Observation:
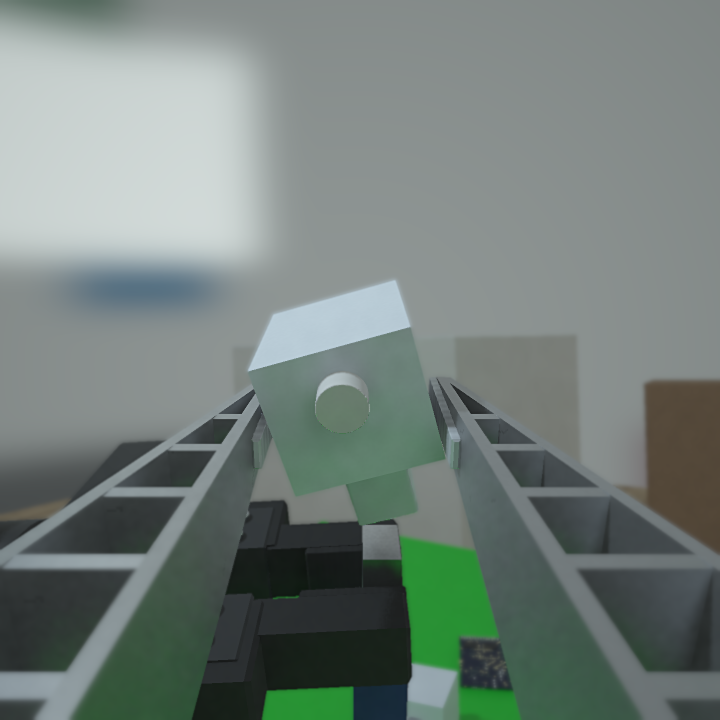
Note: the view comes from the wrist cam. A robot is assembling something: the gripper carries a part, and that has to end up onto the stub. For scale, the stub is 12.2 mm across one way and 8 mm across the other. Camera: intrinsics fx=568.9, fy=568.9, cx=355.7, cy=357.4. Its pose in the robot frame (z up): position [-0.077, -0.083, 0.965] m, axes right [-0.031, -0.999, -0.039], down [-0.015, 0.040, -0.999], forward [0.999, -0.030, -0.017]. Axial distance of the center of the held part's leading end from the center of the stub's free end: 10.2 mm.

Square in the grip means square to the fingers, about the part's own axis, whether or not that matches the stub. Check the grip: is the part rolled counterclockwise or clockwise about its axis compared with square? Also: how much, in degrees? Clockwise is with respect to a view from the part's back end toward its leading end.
0°
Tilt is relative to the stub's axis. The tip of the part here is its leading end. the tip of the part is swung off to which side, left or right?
right
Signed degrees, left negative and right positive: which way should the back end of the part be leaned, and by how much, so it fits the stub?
+16°
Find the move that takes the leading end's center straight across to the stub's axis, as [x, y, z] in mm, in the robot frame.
[-1.7, 1.3, -0.5]
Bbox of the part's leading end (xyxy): [358, 467, 419, 527]
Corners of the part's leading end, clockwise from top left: [358, 480], [411, 467], [419, 512], [359, 527]
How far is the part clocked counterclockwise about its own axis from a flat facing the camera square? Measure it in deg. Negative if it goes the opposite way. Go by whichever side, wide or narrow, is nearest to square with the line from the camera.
-7
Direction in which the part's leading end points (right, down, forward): [0.28, 0.90, 0.34]
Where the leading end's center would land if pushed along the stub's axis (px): [386, 536]
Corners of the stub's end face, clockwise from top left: [362, 525], [397, 525], [401, 559], [363, 559]
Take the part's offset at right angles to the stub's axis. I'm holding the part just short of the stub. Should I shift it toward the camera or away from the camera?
I should shift it toward the camera.
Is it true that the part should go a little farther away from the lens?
No
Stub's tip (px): [381, 541]
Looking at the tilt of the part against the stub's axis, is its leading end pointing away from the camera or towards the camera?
Away
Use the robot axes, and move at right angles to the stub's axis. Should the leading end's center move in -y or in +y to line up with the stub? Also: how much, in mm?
+y, 1.3 mm
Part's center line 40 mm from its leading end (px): [333, 325]
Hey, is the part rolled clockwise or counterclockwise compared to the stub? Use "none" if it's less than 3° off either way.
none
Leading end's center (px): [387, 495]
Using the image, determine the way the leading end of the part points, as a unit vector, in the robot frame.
[0.32, -0.25, -0.91]
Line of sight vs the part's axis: 56°
